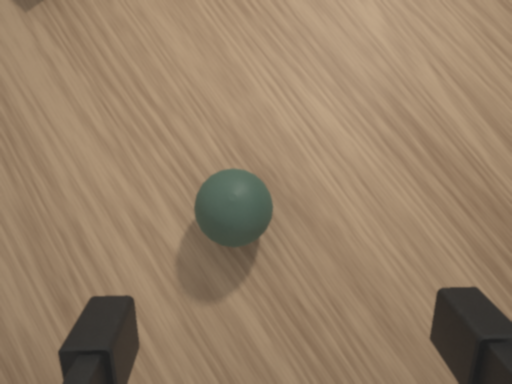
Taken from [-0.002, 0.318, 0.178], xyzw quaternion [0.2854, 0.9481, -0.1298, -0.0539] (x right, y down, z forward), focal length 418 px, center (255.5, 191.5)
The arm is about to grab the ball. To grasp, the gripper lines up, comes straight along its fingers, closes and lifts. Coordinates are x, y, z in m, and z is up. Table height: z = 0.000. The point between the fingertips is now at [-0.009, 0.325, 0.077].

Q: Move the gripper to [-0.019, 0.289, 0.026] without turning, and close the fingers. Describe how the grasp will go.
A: It slips out of the fingers as they lift.
